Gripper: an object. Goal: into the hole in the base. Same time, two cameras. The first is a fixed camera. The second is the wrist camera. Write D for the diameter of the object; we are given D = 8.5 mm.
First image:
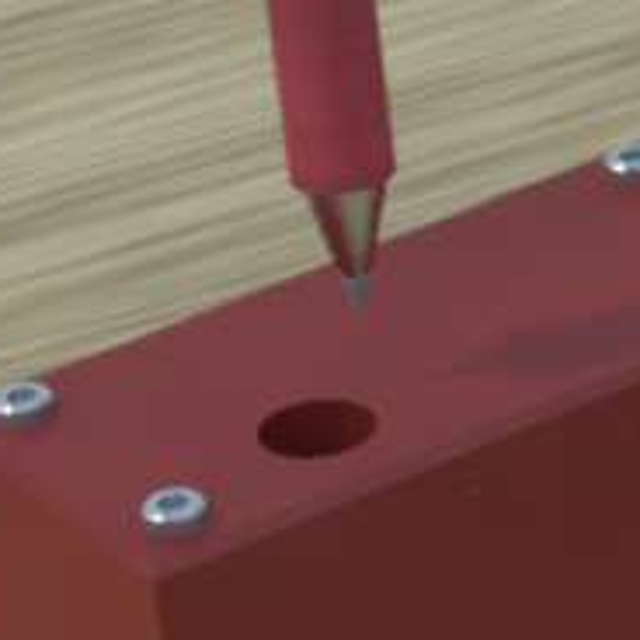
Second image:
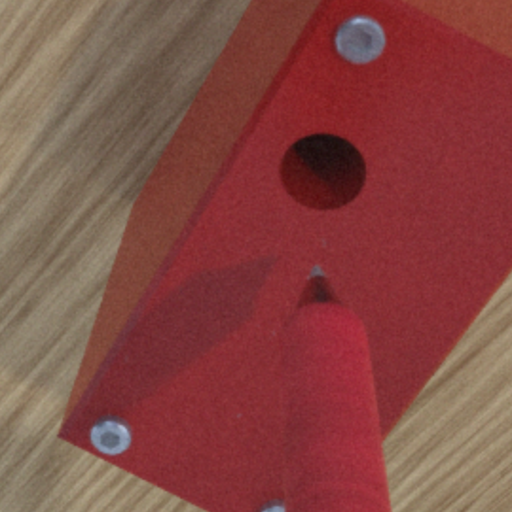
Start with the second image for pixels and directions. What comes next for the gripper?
Swing the object's tail end 3° left and 5° towards the camera, pivoting on its leading end. Shift the object 0.7 mm right and 7.7 mm towards the camera. Then slide it straight in.
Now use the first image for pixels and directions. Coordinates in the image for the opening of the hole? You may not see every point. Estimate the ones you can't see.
[317, 428]
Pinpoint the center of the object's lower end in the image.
[359, 303]
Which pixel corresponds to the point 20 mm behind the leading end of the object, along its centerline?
[328, 66]
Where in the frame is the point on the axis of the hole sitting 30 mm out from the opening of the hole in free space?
[272, 85]
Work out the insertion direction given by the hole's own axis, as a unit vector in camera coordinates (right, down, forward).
[0.13, 0.90, 0.42]
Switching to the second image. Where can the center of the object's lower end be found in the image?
[316, 268]
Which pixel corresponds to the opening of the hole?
[322, 172]
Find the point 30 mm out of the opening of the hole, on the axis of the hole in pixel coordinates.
[324, 336]
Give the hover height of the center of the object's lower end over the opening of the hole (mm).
7.4 mm
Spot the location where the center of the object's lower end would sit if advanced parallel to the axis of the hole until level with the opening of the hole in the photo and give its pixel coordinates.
[316, 233]
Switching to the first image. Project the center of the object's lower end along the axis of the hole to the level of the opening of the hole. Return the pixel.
[369, 384]
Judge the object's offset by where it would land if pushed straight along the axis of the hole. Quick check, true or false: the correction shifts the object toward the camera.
True
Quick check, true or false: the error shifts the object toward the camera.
False
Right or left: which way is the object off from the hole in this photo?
It's off to the right.
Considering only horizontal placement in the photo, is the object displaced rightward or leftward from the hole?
It's displaced rightward.
